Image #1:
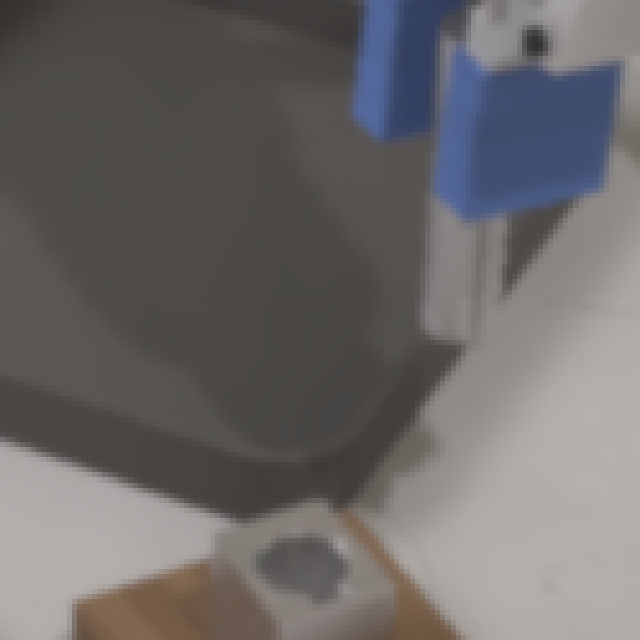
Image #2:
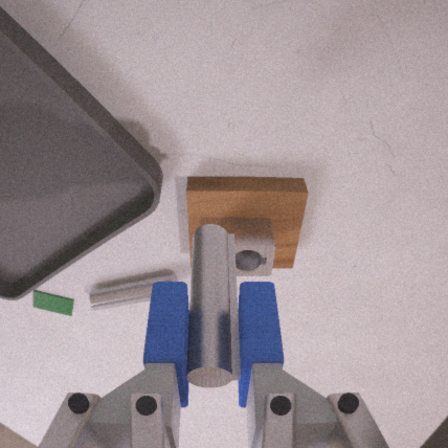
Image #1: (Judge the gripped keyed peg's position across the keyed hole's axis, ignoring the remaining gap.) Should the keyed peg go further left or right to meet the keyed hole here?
left

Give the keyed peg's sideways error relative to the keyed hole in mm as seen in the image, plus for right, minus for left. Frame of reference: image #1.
+21.2 mm

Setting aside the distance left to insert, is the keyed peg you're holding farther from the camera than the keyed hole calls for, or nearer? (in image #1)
Farther
